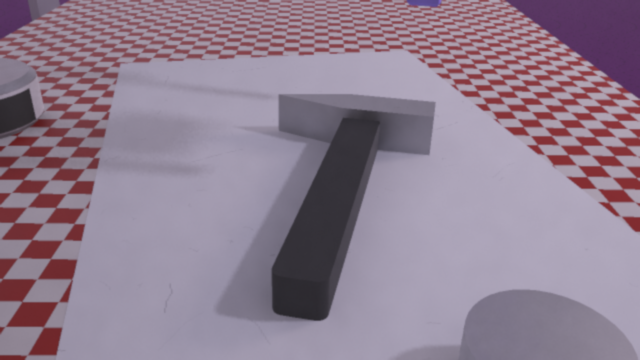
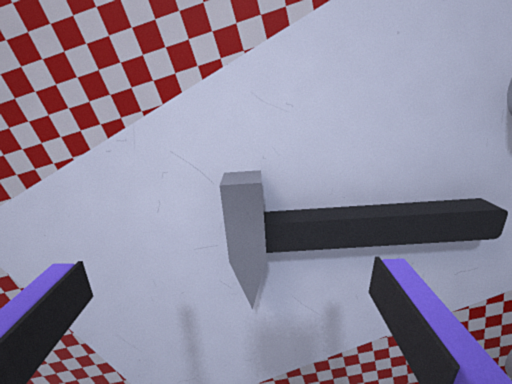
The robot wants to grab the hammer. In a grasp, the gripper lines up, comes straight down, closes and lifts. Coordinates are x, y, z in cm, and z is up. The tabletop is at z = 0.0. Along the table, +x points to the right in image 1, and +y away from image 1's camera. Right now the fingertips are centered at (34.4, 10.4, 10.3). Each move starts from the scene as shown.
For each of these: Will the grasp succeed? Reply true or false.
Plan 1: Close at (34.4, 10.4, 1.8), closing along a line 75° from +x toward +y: true
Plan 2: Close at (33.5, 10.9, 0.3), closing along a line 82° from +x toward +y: true
